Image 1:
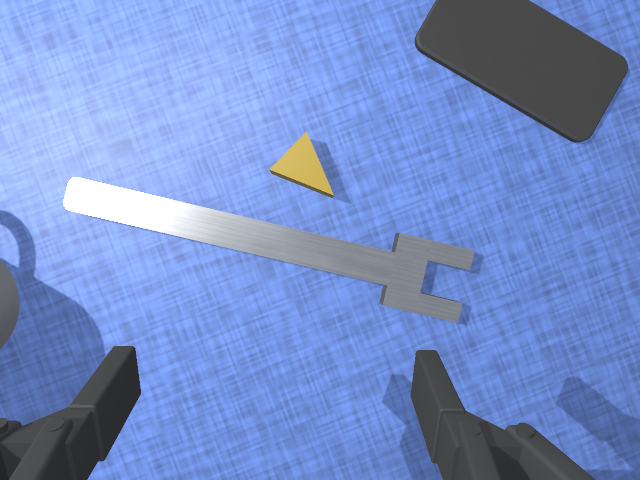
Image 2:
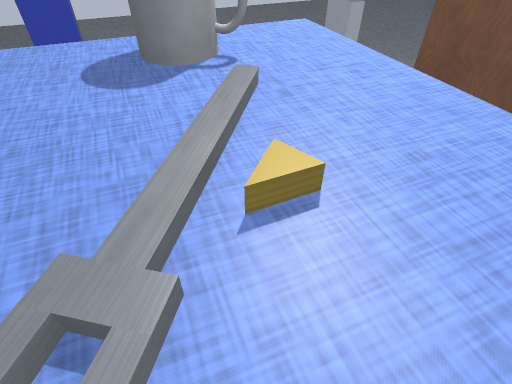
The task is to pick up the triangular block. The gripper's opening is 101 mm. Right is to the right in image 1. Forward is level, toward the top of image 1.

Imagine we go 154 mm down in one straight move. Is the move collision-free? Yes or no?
Yes
